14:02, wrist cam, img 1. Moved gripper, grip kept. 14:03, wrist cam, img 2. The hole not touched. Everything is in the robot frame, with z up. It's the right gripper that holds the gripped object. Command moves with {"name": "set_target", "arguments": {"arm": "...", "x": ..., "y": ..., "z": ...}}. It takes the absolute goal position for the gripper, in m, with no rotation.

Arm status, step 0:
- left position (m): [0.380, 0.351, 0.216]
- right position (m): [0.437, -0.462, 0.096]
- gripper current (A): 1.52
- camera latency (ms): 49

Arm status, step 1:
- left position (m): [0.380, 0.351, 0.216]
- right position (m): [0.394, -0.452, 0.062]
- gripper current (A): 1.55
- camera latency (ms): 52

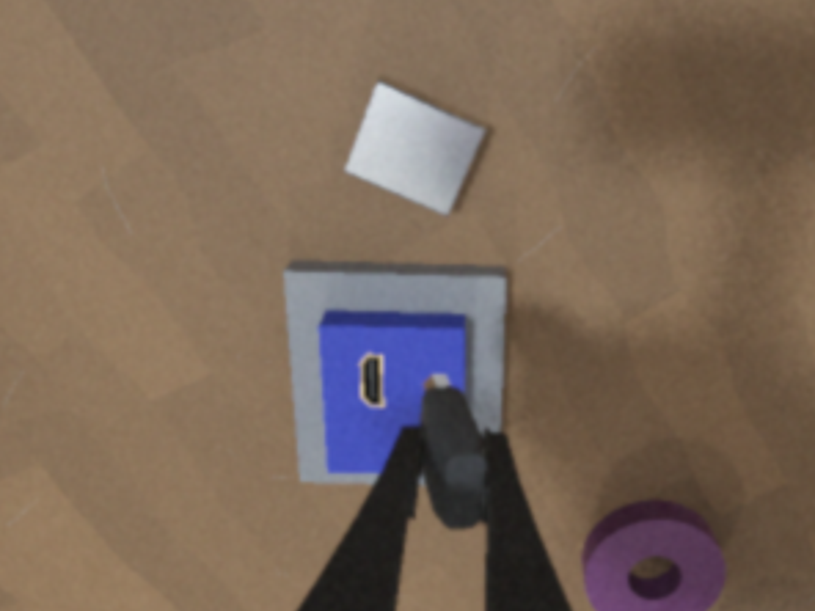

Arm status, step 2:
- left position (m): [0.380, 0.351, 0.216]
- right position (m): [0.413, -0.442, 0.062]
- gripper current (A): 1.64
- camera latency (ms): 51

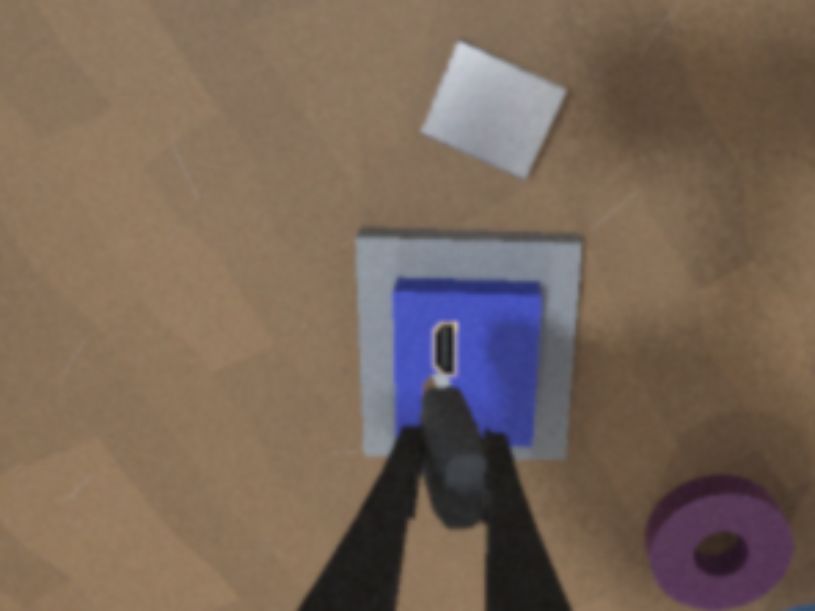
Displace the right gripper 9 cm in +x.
{"name": "set_target", "arguments": {"arm": "right", "x": 0.503, "y": -0.442, "z": 0.062}}
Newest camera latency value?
51 ms
